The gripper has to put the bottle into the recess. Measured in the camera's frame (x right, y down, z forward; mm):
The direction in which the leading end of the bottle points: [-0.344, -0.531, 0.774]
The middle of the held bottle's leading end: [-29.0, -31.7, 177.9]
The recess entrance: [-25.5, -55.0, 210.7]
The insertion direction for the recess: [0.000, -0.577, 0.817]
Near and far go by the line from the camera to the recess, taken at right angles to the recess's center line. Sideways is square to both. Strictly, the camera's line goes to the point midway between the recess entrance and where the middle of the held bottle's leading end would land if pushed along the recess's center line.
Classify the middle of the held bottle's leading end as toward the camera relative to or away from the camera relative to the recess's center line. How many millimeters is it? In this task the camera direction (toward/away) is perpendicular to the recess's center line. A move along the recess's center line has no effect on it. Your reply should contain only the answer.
Away, 1.3 mm
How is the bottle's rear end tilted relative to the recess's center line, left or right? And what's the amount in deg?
Right, 19°
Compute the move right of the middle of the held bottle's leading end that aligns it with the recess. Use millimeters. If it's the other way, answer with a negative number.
3.3
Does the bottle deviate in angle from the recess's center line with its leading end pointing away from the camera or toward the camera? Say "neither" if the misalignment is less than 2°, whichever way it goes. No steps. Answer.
Away
